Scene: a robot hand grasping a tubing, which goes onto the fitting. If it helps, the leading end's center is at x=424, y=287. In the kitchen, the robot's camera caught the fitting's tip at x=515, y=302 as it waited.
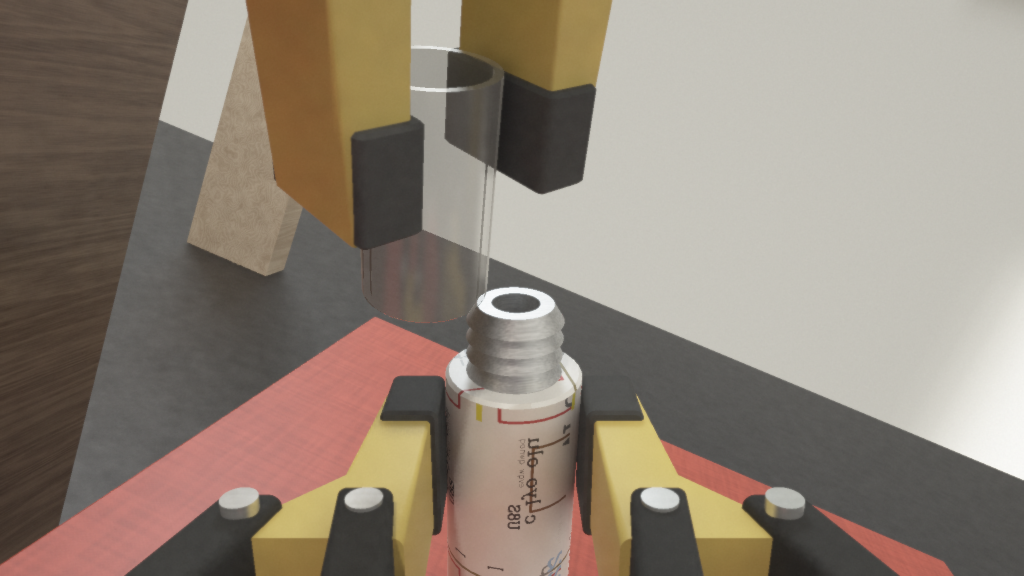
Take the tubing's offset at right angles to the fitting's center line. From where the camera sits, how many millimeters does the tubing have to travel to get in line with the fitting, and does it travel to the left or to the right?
14 mm, to the right
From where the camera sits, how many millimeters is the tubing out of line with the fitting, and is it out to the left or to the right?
14 mm, to the left
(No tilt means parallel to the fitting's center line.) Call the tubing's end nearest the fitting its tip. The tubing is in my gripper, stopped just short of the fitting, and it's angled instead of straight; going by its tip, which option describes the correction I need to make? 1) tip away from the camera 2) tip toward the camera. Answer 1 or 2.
2
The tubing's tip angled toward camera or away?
away
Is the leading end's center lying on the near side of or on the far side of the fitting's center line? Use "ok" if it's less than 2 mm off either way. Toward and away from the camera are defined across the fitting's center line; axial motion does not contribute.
Near side
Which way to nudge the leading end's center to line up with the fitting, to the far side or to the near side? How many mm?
4 mm to the far side
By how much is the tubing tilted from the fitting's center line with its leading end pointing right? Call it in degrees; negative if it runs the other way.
-3.0
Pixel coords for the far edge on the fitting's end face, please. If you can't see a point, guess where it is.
x=513, y=287
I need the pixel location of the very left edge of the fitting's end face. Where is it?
x=477, y=302
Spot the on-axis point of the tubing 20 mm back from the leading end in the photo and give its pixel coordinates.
x=427, y=166
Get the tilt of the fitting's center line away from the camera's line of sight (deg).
65.8
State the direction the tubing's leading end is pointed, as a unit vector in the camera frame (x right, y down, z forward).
[-0.09, 0.83, 0.55]
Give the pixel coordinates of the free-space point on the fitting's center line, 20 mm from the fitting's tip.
x=519, y=182
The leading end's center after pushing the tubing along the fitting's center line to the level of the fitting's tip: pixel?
x=425, y=313
